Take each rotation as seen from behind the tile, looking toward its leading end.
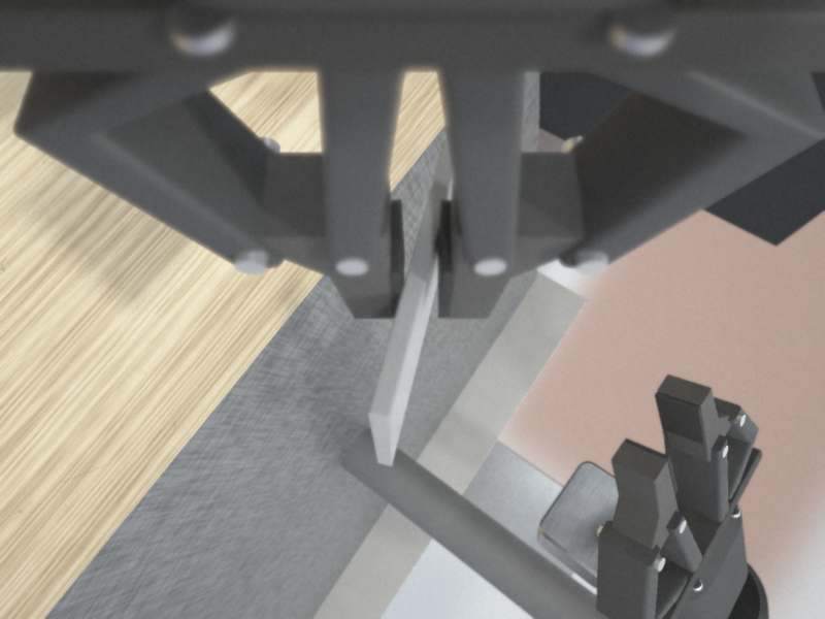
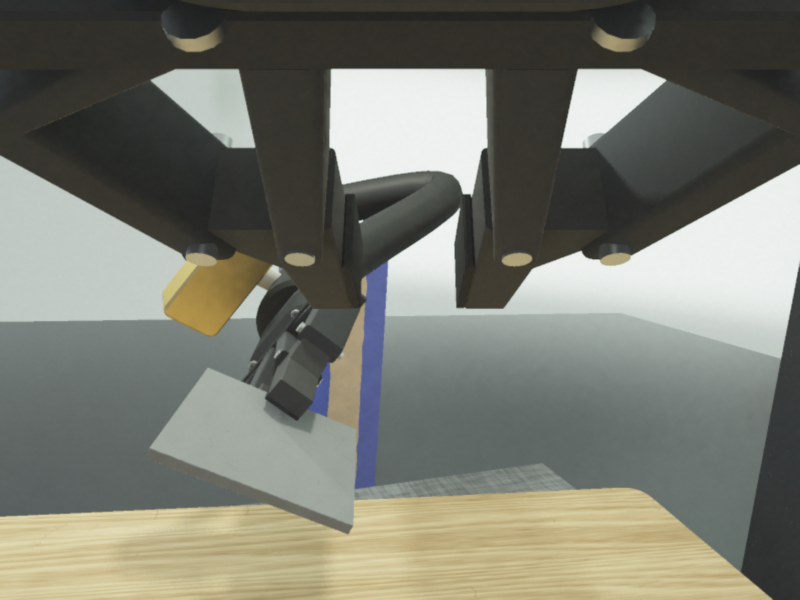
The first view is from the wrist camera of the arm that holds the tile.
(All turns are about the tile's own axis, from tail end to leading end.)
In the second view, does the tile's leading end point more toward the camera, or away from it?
Toward
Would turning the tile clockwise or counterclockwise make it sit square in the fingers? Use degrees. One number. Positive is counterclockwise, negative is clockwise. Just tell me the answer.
+13
